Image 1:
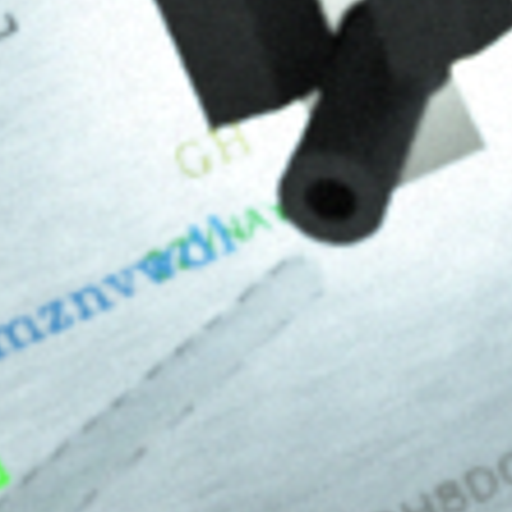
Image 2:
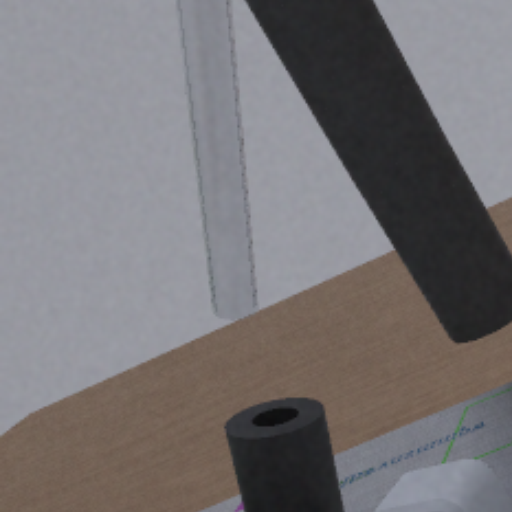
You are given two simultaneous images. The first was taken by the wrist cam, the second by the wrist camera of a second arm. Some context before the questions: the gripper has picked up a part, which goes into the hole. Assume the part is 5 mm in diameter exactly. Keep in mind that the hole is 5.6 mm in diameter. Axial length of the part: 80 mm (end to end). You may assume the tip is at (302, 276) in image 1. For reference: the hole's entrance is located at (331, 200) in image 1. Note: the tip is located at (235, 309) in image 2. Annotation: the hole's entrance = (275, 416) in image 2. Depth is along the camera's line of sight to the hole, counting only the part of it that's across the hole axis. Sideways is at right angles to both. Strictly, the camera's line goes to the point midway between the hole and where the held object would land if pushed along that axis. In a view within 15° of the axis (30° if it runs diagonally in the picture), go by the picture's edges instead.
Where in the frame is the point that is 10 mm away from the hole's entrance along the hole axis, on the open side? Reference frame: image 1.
(307, 256)
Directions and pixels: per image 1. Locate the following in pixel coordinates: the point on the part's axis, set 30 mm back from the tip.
(113, 440)
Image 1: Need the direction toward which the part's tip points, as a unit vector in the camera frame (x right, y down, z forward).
[0.39, -0.40, 0.83]
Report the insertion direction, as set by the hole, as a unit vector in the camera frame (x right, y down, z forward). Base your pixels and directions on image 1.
[0.11, -0.54, 0.83]
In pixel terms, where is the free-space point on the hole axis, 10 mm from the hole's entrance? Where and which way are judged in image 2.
(259, 344)
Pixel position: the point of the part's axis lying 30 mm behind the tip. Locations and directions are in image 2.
(210, 68)
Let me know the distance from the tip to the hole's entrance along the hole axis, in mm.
15 mm
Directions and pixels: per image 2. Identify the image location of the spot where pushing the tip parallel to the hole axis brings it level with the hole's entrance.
(260, 421)
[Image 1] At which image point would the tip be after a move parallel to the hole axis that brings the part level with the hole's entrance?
(339, 188)
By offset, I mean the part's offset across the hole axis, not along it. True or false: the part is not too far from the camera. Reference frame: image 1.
True
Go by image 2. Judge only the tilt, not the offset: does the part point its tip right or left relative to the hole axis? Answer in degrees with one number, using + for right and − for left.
-5.0
